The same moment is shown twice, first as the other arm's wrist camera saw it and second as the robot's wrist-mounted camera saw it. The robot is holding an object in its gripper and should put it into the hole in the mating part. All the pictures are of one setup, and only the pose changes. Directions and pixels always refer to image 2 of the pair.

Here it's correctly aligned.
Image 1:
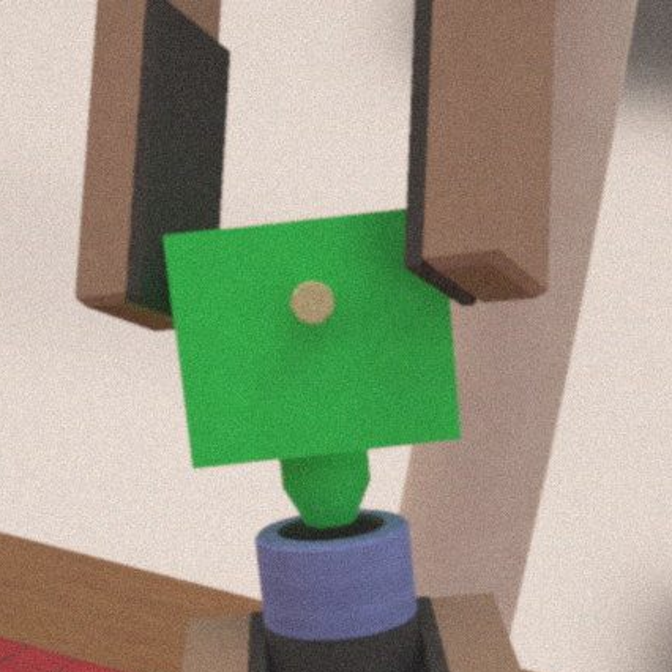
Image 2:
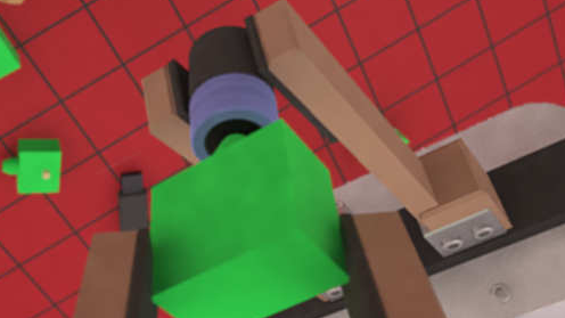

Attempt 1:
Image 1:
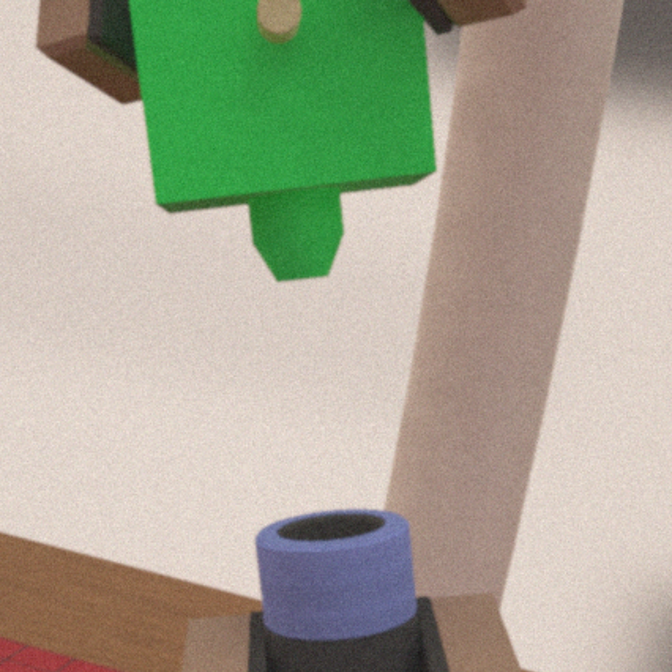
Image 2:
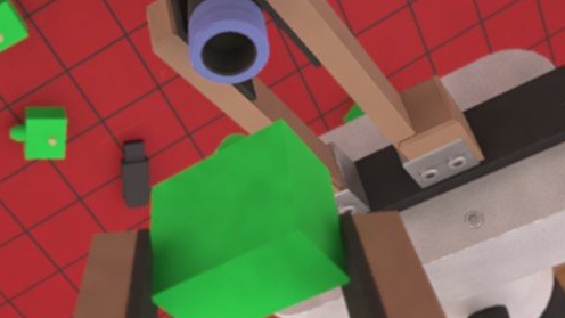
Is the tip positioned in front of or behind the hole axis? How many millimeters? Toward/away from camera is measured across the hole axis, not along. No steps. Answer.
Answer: behind, 0.4 mm

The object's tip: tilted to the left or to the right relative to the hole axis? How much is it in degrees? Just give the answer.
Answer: right, 0.1 degrees

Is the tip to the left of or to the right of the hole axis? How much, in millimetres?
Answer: 0.0 mm

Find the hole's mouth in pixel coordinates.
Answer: (229, 54)
